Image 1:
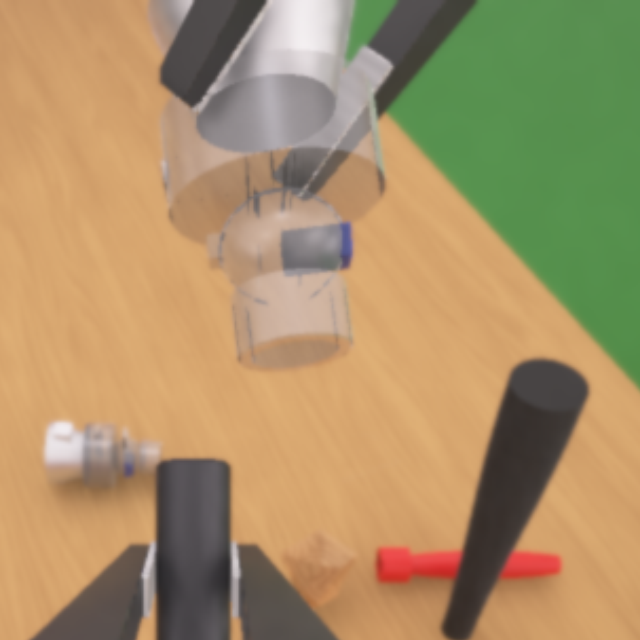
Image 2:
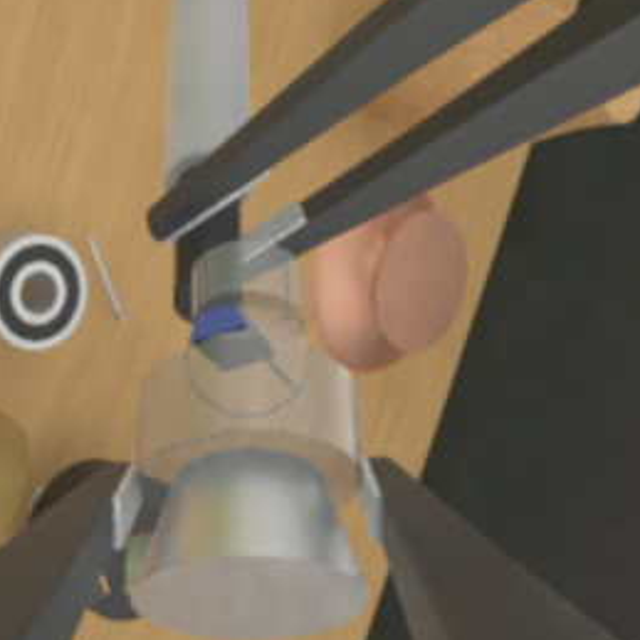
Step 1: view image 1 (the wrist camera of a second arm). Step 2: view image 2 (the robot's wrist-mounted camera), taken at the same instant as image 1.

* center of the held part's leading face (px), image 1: (295, 354)
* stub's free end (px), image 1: (193, 461)
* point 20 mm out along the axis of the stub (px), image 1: (193, 335)
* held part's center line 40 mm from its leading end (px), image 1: (262, 86)
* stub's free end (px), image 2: (207, 306)
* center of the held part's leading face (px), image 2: (247, 273)
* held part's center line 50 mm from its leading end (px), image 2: (249, 582)
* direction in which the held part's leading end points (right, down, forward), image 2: [-0.01, -0.88, 0.47]
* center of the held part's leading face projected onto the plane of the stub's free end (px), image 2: (246, 213)
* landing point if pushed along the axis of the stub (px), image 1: (295, 448)
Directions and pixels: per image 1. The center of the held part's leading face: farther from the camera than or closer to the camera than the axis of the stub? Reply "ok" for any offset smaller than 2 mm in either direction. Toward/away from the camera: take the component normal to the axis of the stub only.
closer
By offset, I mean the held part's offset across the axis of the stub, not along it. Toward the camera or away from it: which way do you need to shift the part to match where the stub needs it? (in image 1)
Away
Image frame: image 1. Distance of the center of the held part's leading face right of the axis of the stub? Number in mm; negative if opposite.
+15
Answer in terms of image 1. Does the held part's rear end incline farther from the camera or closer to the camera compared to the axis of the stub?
farther
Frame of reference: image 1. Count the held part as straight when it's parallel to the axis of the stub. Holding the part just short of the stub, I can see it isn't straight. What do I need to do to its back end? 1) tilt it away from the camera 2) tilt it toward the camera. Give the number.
2
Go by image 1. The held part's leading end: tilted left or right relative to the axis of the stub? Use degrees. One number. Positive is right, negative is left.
+6.6
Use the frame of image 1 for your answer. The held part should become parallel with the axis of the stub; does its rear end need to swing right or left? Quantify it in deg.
right, 6.6 deg
